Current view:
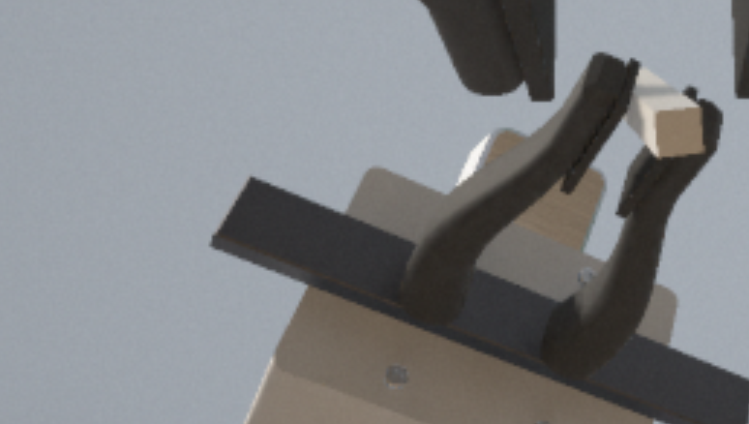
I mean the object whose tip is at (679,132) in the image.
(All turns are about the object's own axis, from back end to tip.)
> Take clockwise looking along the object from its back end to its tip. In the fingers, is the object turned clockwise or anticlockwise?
clockwise
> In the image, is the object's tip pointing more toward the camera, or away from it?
toward
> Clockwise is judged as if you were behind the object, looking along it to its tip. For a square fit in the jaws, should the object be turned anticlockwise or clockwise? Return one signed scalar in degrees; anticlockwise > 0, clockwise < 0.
31
